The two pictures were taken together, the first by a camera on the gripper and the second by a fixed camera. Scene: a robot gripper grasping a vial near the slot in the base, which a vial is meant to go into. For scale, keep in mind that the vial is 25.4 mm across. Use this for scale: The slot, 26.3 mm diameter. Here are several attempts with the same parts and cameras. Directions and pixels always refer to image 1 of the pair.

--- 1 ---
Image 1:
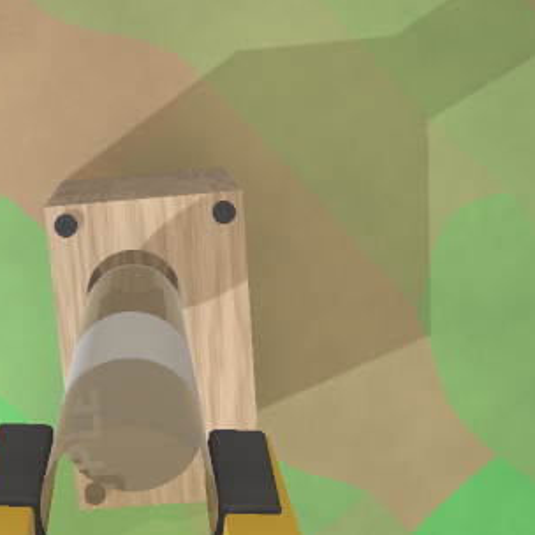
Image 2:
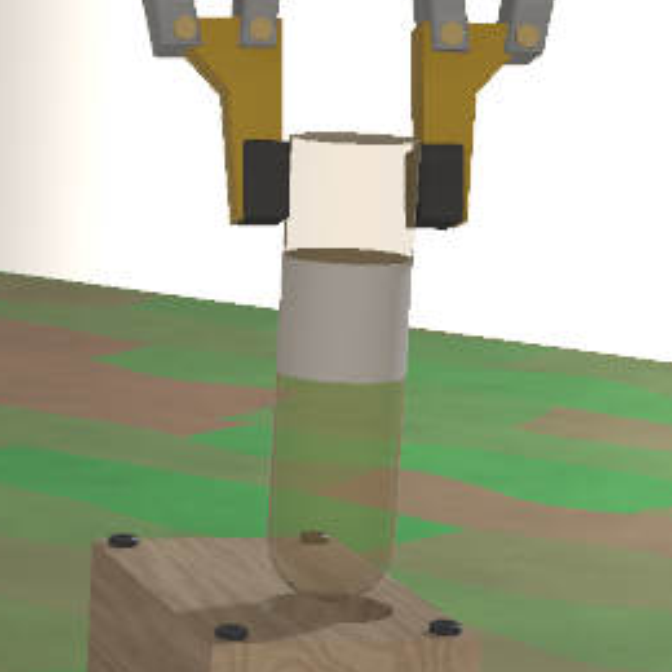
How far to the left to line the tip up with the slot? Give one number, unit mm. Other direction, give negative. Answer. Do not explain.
0.0
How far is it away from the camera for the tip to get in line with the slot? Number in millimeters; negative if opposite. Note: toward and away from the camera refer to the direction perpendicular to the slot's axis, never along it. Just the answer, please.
-0.3
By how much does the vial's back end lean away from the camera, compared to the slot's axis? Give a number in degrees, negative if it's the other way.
0
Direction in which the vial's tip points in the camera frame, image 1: [0.03, -0.17, 0.98]

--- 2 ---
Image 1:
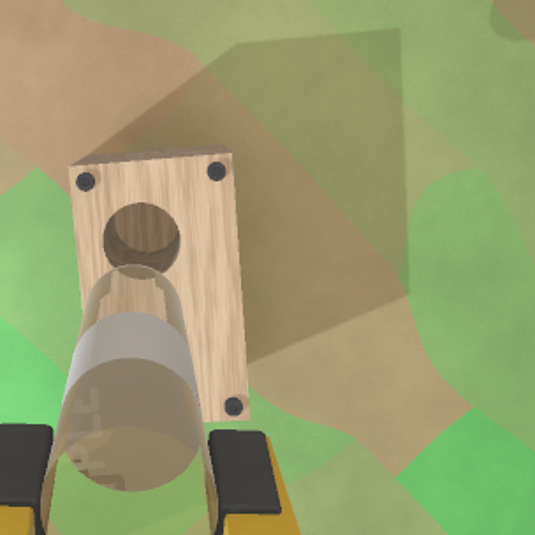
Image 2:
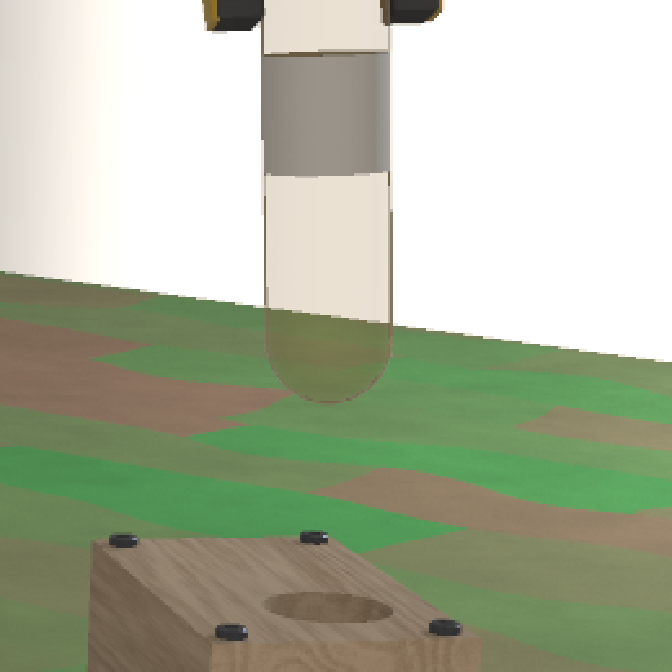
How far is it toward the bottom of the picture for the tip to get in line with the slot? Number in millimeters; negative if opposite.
-7.5
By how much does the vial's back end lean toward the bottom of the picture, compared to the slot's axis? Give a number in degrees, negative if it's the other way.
+2
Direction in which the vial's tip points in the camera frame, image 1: [0.03, -0.17, 0.98]
